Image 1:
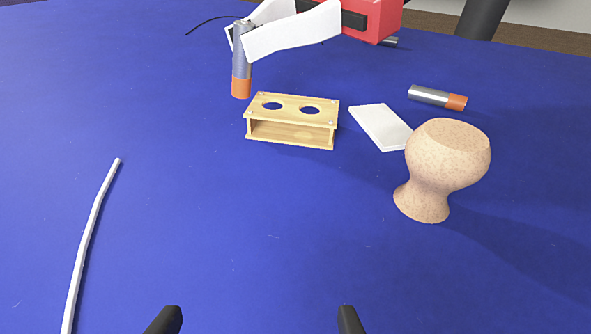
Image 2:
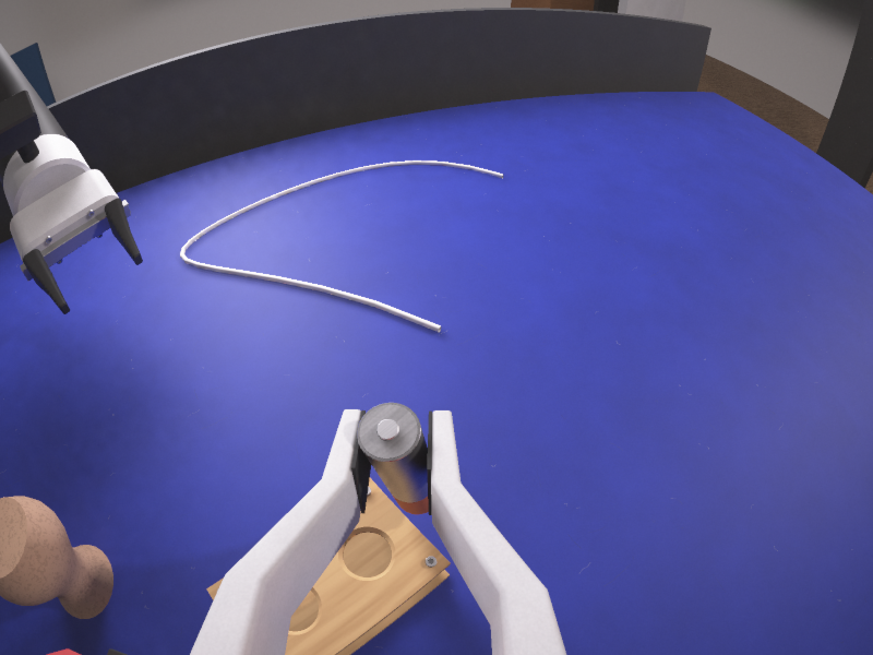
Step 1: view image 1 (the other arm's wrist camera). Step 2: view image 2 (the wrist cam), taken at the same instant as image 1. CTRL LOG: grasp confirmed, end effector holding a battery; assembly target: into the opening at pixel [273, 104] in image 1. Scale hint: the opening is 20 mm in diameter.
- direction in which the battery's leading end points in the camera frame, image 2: [0.08, 0.61, 0.79]

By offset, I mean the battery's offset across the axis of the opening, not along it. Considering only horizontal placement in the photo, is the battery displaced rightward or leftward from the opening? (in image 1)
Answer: It's displaced leftward.

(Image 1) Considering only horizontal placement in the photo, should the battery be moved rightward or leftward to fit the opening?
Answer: It should be moved rightward.
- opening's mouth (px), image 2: (366, 553)
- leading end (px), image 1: (241, 94)
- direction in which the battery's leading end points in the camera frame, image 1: [-0.18, 0.74, 0.64]
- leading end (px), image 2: (417, 493)
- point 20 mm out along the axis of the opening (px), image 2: (358, 540)

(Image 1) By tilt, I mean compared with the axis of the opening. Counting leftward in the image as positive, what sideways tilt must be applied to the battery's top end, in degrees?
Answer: 7.8°

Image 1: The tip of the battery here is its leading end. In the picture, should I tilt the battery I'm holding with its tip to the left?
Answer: No
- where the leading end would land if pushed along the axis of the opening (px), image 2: (418, 500)
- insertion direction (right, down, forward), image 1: [-0.04, 0.76, 0.65]

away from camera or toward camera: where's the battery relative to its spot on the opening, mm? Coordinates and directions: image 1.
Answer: away from camera, 5 mm

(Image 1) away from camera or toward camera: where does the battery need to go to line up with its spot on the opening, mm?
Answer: toward camera, 5 mm
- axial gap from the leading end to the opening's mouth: 8 mm
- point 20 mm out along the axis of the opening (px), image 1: (272, 85)
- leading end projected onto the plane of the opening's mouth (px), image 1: (241, 102)
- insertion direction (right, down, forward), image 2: [0.00, 0.69, 0.72]
